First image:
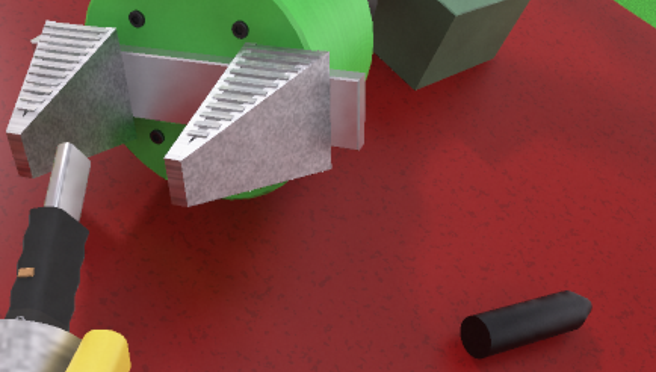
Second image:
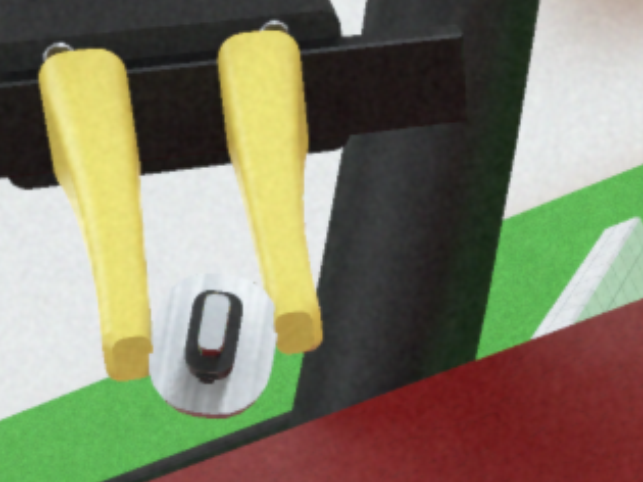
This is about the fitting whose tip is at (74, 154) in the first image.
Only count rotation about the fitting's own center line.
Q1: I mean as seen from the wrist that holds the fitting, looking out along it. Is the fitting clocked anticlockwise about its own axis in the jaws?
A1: Yes
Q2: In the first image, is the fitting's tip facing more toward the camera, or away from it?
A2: Away
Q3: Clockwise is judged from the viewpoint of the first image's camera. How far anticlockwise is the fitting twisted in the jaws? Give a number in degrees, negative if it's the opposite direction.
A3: 17
